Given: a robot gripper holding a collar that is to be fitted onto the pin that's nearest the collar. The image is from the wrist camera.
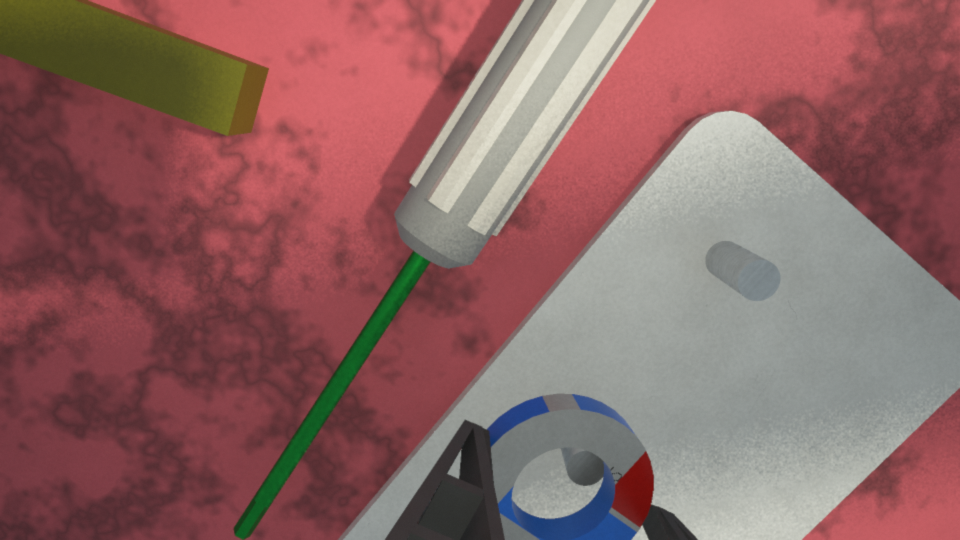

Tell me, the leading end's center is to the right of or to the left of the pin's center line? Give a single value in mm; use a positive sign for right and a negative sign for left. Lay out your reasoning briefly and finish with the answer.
Leading end at (555, 474), pin at (586, 468)
Gap along the axis ≈ 5.8 mm
Pushed straight on, it lands at (551, 458)
Its miss has a component of 30.9 px left
Scale that way ≈ 5.09 px/mm
Offset = 30.9 / 5.09 = 6.1 mm
So: -6.1
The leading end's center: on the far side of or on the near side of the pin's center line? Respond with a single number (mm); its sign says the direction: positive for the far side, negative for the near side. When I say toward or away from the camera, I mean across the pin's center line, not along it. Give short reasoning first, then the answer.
Leading end at (555, 474), pin at (586, 468)
Gap along the axis ≈ 5.8 mm
Pushed straight on, it lands at (551, 458)
Its miss has a component of 18.7 px to the near side
Scale that way ≈ 4.52 px/mm
Offset = 18.7 / 4.52 = 4.1 mm
So: -4.1
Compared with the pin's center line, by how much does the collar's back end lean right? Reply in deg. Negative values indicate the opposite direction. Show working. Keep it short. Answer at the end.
Leading end at (555, 474)
10 mm back along its center line: (568, 506)
If it were straight, that would be at (562, 506)
The difference has a component of 5.5 px right
At about 5.79 px/mm, that's 5.5 / 5.79 = 0.9 mm
Its back end leans asin(0.9 / 10) = 5° that way, so its leading end points left
So: 5
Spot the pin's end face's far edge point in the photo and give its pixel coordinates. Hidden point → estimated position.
(591, 485)
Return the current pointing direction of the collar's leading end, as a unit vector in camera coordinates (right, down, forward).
[-0.11, -0.25, 0.96]
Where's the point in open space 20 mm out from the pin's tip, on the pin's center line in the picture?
(607, 533)
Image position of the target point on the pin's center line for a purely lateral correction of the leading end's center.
(591, 485)
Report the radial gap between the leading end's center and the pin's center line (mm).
7.4
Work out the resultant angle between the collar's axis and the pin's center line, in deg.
6
